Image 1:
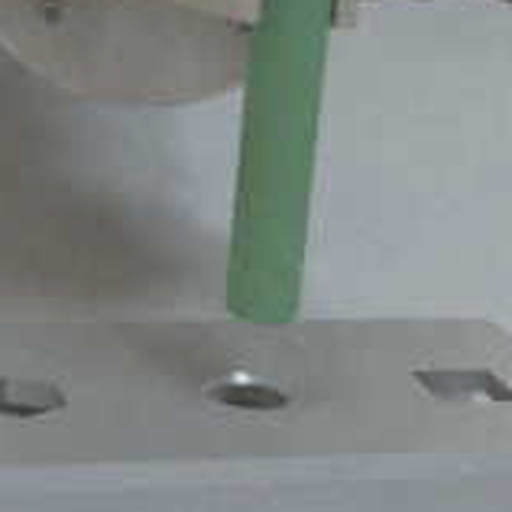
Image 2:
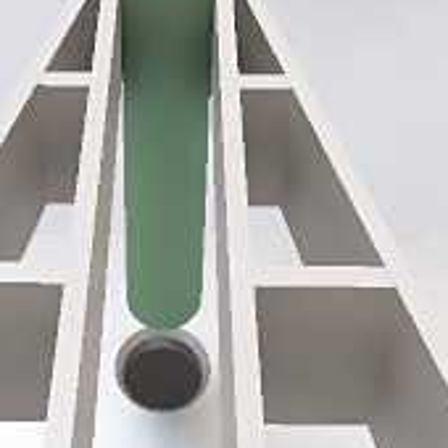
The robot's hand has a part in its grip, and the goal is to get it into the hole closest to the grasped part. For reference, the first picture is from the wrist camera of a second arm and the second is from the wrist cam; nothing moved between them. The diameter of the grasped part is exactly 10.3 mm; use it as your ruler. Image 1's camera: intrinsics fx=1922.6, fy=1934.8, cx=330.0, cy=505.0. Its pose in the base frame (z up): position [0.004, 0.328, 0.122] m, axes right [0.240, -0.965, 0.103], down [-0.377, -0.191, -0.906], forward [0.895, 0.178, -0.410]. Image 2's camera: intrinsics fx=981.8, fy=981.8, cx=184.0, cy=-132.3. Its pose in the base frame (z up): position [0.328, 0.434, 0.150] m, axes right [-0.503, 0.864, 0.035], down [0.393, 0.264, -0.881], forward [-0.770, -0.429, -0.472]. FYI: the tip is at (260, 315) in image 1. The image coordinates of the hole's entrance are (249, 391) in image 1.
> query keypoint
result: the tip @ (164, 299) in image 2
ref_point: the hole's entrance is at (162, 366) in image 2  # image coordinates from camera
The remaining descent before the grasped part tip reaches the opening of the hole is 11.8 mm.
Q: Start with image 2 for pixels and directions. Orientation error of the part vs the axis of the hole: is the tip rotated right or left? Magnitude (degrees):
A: 1 degree right
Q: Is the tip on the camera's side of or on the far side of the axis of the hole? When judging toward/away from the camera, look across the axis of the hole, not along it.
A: far side
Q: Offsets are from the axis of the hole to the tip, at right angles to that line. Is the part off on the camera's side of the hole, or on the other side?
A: the other side
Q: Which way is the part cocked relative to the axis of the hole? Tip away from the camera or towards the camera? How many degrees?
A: 2 degrees away
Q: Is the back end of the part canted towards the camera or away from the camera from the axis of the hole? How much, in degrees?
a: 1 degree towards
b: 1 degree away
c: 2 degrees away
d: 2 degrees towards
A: d
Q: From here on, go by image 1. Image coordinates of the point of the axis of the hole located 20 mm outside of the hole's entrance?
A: (262, 255)
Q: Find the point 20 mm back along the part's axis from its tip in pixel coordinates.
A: (275, 172)
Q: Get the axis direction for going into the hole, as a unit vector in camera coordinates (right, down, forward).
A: [-0.10, 0.91, 0.41]
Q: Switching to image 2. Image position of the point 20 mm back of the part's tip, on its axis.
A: (165, 197)
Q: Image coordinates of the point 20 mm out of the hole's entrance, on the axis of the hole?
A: (166, 268)
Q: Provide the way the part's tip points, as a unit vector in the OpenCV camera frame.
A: [-0.02, 0.86, 0.50]
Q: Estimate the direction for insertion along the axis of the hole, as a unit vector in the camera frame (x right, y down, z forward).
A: [-0.03, 0.88, 0.47]
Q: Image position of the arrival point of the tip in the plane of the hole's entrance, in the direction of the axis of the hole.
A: (162, 355)
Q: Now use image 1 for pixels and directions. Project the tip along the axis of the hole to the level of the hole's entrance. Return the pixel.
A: (253, 395)
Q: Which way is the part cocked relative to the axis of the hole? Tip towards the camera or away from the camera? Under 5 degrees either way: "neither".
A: neither
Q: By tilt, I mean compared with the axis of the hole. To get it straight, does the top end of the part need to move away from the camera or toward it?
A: Toward
